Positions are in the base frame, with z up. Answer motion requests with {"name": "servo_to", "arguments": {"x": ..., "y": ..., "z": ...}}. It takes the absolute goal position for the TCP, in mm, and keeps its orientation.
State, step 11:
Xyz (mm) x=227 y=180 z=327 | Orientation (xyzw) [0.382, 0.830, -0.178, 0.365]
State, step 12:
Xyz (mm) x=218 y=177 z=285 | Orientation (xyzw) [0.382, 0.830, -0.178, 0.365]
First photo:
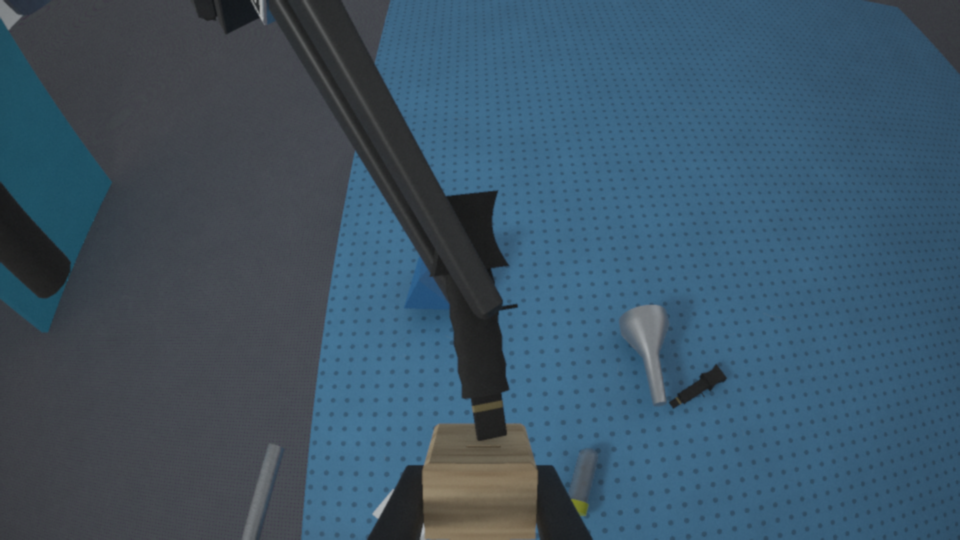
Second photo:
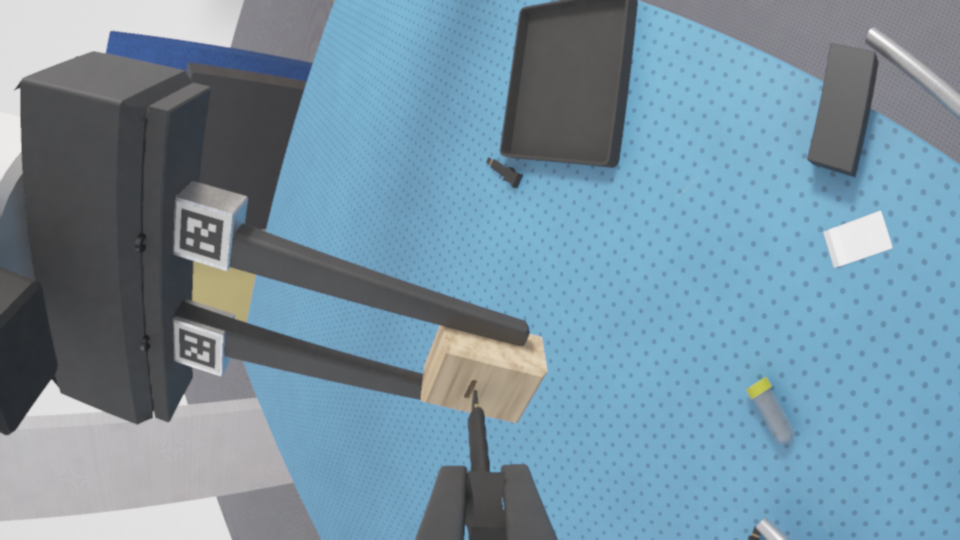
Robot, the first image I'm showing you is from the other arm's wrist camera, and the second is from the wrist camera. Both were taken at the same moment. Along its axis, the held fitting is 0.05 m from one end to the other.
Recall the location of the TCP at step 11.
x=227 y=180 z=327
